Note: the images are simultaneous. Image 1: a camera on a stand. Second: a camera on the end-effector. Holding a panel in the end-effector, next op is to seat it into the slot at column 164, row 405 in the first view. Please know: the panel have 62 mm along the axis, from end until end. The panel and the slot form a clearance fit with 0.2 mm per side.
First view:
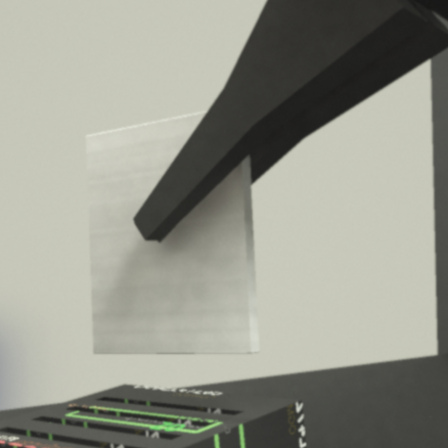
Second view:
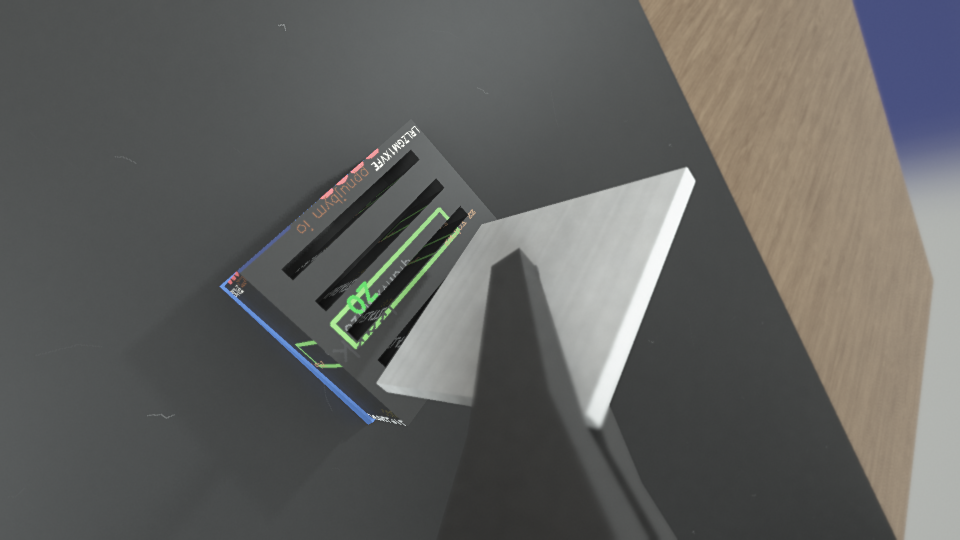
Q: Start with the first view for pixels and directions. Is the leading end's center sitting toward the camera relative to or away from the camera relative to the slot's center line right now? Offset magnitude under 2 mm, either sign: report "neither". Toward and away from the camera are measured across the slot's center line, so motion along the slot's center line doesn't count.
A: Toward
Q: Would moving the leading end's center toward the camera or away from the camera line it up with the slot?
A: Away
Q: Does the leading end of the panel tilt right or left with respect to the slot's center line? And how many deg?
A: Left, 3 degrees
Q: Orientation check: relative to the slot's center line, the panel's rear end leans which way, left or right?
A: Right
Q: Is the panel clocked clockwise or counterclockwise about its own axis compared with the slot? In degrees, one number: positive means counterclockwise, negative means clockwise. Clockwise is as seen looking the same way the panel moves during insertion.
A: 5
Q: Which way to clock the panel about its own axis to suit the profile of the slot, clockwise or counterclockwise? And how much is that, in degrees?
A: Clockwise, 5 degrees
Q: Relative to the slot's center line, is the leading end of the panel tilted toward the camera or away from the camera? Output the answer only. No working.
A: Toward
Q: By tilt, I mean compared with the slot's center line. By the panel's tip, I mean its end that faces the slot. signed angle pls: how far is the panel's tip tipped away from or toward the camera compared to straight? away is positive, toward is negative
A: -6°
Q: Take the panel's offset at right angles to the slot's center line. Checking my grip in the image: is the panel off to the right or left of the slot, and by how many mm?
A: Right, 3 mm
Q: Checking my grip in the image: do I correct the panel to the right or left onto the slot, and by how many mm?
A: Left, 3 mm
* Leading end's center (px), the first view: [171, 353]
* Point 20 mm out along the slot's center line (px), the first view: [157, 332]
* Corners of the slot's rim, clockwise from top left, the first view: [94, 399], [104, 396], [244, 411], [234, 415]
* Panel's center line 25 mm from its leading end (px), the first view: [167, 258]
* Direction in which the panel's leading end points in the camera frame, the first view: [0.05, 1.00, -0.08]
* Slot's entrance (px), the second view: [439, 295]
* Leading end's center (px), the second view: [438, 300]
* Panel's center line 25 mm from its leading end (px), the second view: [502, 293]
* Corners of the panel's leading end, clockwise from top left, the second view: [481, 224], [489, 233], [386, 391], [375, 383]
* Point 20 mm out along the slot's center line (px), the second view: [475, 285]
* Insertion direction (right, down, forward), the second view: [-0.54, 0.17, 0.82]
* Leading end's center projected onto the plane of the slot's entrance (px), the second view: [412, 306]
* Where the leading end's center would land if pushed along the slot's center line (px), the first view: [177, 411]
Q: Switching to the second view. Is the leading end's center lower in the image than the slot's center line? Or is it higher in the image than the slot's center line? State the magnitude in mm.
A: Lower, 1 mm
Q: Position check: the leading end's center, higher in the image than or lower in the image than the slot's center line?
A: Lower
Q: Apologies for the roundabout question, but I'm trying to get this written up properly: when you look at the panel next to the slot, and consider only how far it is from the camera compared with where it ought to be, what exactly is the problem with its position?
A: It's too close to the camera
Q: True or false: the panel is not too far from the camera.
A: True
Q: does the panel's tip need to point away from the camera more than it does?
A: yes
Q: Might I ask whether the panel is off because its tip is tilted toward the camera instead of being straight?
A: Yes
